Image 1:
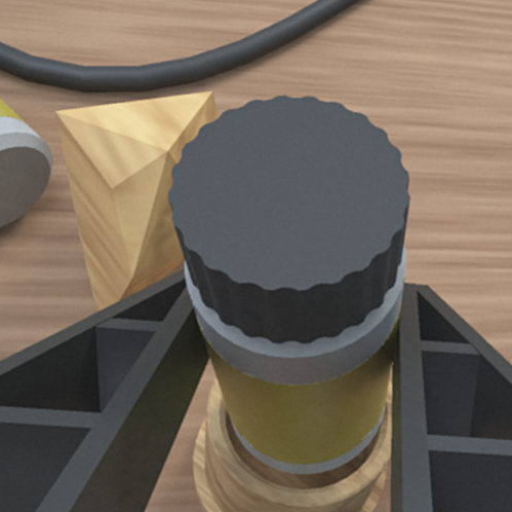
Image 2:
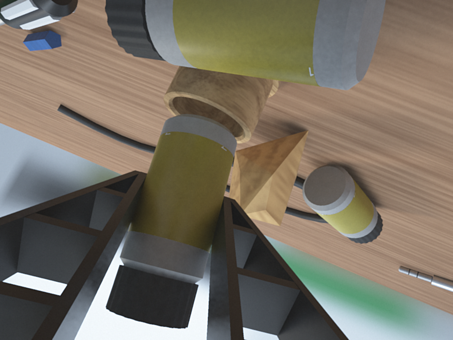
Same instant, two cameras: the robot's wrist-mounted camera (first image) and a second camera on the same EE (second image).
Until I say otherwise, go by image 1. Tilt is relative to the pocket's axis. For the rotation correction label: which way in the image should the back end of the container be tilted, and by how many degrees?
Right, 7°
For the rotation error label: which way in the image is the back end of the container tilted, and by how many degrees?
Left, 7°
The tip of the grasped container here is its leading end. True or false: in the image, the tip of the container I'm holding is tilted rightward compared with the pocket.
True
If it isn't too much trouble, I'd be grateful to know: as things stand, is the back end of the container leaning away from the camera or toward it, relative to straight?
Toward
